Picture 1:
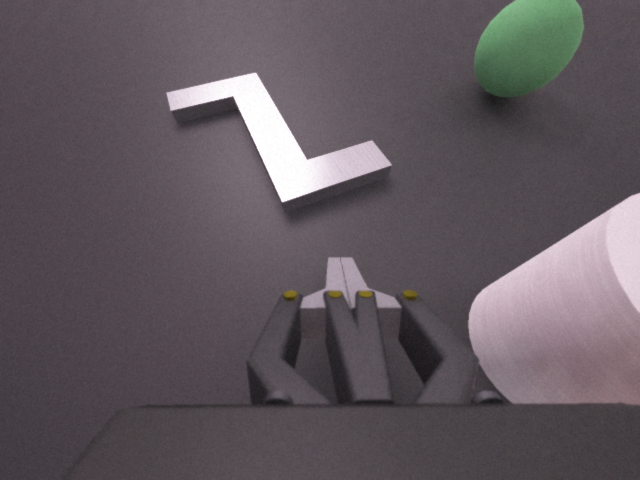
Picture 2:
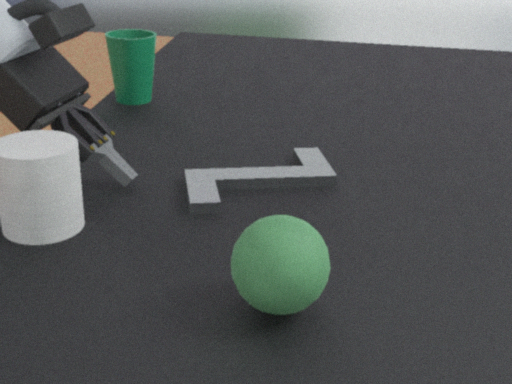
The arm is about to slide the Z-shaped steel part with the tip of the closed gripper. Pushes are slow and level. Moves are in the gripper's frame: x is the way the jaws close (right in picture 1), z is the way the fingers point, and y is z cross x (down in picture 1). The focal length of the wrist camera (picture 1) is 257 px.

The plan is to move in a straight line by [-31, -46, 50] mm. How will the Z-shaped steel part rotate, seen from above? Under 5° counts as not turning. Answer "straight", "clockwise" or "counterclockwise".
straight

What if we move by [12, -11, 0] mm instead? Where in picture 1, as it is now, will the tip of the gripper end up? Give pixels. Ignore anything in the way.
[364, 247]
